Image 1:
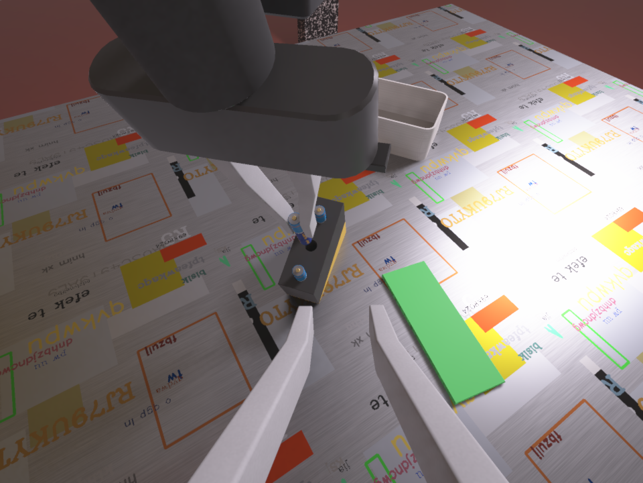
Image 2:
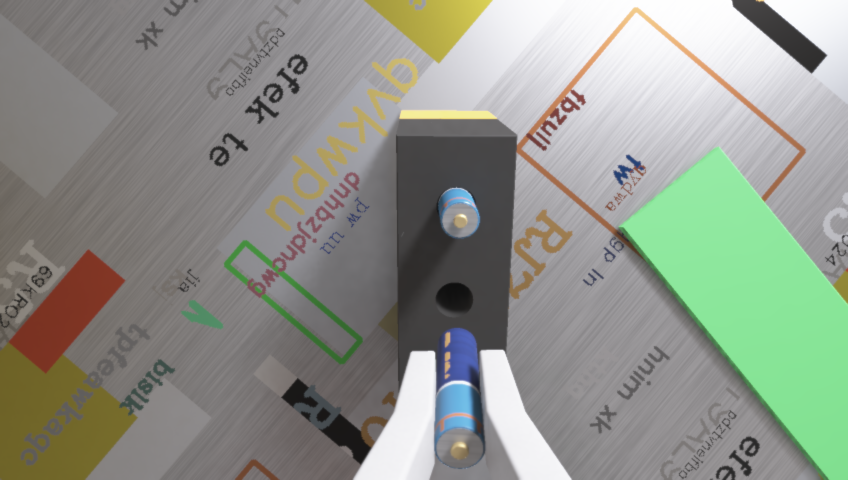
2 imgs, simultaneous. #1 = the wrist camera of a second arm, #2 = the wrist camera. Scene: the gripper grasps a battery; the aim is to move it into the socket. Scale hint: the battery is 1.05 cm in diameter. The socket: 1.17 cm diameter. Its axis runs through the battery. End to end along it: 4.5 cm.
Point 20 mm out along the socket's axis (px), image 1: (308, 237)
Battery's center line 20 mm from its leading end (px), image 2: (458, 384)
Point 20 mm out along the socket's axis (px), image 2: (458, 328)
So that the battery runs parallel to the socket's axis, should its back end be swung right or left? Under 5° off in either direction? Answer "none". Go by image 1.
none
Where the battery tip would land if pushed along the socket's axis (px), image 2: (451, 309)
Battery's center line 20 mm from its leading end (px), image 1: (301, 230)
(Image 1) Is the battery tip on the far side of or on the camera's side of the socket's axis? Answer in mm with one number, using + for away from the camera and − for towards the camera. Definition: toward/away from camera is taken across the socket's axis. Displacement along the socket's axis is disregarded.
-2.2
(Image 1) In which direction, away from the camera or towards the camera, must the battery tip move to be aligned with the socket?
Away
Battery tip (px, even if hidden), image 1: (305, 239)
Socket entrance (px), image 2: (454, 299)
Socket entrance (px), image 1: (310, 245)
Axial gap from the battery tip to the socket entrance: 23.4 mm
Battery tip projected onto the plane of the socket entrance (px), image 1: (309, 248)
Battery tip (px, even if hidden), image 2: (456, 344)
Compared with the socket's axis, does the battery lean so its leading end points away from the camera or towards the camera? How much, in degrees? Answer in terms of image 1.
1° towards
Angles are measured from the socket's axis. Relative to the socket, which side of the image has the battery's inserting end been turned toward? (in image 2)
Right
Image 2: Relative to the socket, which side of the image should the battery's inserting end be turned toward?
Left
